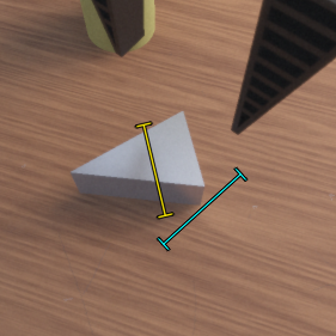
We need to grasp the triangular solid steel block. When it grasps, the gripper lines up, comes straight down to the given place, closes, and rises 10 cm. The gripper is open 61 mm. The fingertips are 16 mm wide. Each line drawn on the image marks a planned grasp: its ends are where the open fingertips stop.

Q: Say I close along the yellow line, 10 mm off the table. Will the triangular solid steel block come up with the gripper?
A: Yes.
